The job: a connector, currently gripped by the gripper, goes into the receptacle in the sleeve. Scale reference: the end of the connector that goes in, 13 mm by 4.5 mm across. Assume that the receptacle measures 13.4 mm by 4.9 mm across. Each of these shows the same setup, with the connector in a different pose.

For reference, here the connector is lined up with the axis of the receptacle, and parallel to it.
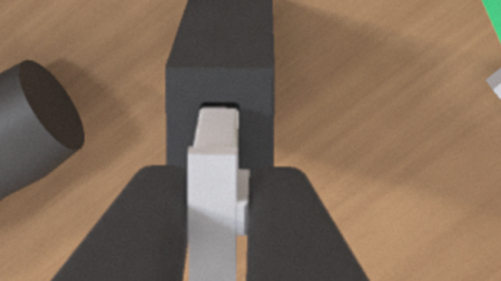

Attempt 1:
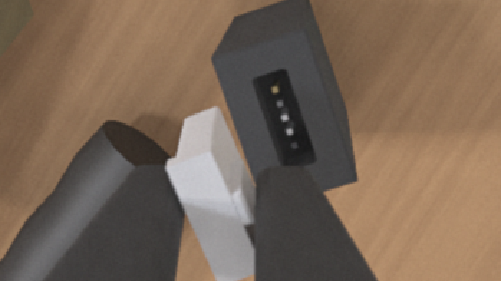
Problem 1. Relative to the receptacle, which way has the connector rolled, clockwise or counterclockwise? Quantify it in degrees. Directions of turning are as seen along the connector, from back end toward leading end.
3 degrees counterclockwise
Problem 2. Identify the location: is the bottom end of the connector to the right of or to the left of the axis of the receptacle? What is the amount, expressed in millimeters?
7.3 mm left
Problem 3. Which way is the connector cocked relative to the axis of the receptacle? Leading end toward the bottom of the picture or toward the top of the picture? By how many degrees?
6 degrees up
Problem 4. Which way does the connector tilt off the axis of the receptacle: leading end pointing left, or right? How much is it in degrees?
3 degrees left
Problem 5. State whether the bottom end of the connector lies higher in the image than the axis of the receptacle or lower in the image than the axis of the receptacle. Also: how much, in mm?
1.9 mm lower
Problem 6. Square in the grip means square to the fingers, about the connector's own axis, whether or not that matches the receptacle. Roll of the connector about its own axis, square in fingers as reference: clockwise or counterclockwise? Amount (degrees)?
22 degrees counterclockwise

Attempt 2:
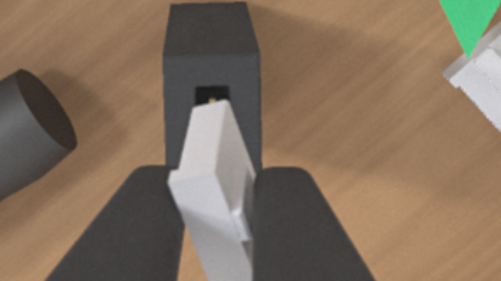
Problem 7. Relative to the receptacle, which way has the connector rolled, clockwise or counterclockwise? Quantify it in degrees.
16 degrees counterclockwise
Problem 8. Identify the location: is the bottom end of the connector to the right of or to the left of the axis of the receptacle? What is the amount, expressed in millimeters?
1.6 mm right
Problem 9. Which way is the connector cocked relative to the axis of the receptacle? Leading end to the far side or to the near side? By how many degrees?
14 degrees to the near side
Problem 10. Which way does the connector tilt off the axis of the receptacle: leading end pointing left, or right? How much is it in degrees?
8 degrees right
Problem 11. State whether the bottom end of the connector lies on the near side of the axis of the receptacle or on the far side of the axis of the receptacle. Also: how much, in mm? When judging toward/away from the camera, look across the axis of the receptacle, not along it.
3.0 mm to the near side
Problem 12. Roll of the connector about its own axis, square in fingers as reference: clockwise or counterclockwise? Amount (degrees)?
18 degrees counterclockwise

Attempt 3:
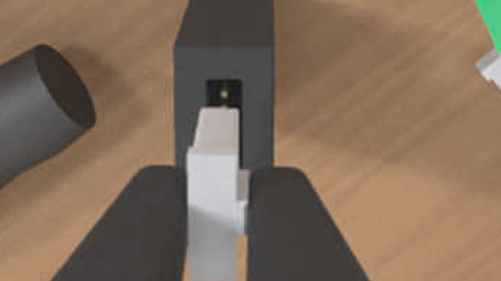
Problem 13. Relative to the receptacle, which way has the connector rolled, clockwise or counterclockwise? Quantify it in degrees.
0 degrees
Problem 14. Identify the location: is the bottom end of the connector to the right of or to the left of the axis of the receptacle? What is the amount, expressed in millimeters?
0.1 mm left
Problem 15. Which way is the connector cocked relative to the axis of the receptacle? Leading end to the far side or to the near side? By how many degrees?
0 degrees
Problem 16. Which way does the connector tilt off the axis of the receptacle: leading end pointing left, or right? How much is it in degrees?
0 degrees
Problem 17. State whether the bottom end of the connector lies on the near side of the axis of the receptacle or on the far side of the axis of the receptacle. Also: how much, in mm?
0.1 mm to the near side
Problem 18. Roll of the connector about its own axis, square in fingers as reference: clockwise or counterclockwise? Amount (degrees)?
0 degrees
